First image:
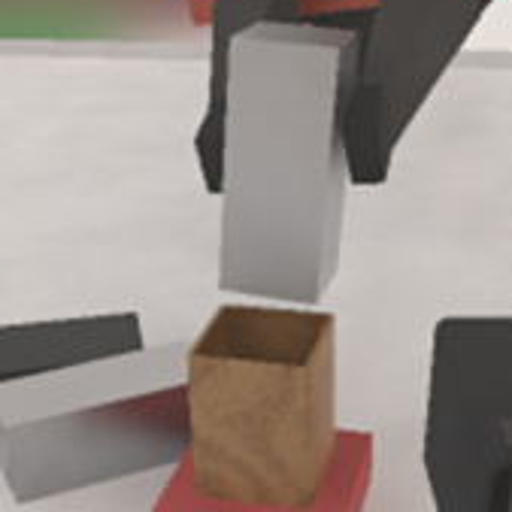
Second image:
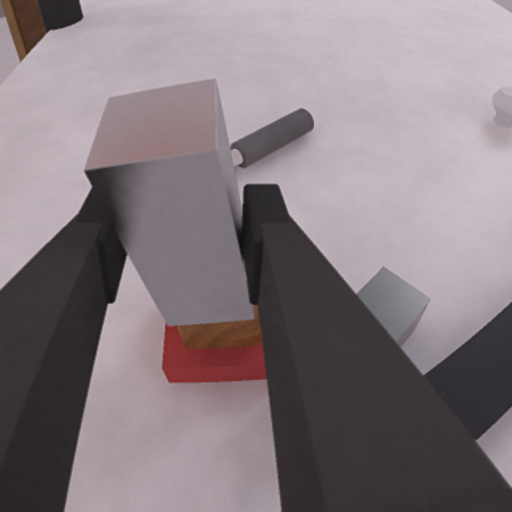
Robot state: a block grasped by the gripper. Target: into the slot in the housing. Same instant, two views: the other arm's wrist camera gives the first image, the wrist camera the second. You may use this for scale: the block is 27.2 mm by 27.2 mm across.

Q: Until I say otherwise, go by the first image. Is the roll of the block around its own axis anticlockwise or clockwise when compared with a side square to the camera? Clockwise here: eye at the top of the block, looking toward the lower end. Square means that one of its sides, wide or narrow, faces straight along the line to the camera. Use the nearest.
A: clockwise
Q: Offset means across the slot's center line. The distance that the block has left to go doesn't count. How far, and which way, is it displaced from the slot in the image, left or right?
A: 5 mm right
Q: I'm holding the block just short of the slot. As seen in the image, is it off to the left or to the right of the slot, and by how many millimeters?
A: To the right, 5 mm
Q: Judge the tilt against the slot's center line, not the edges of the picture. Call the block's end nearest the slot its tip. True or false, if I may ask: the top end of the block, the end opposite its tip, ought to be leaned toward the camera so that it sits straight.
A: True
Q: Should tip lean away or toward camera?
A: away
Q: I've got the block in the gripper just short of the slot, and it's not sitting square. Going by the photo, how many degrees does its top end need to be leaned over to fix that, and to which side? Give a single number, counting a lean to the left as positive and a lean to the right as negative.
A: 5°
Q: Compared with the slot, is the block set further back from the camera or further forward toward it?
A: Further back
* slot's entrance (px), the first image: [263, 334]
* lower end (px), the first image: [279, 280]
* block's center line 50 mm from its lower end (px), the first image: [292, 100]
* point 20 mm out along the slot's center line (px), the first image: [260, 265]
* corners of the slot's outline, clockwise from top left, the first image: [225, 306], [330, 315], [305, 366], [191, 355]
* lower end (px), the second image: [210, 286]
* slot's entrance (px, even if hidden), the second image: [212, 254]
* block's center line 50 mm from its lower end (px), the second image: [173, 175]
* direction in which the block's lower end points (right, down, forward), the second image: [0.19, 0.70, 0.69]
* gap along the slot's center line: 7 mm
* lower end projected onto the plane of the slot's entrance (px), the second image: [213, 298]
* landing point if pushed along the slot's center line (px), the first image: [280, 303]
